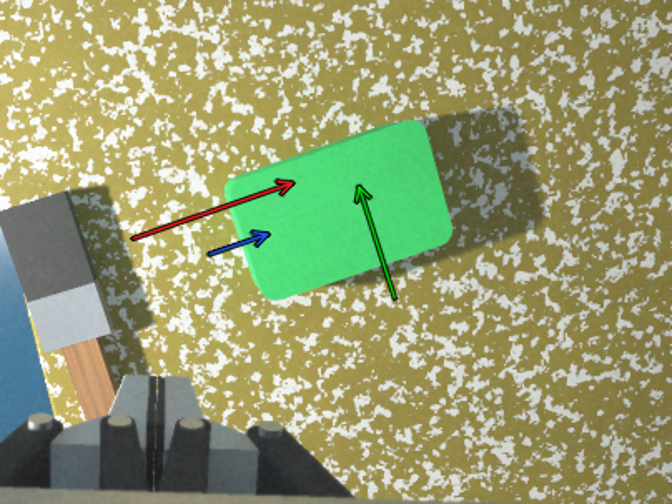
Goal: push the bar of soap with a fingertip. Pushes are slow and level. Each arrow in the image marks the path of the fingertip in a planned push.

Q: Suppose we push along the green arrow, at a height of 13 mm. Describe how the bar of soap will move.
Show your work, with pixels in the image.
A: The push goes from [394, 298] to [359, 186].
In the image, it goes mostly up.
The center of mass is at [333, 209].
The push's line passes right of the center of mass.
Pushing up, right of the center of mass, turns it counterclockwise.
Answer: It slides, and turns counterclockwise by about 30° (seen from above).
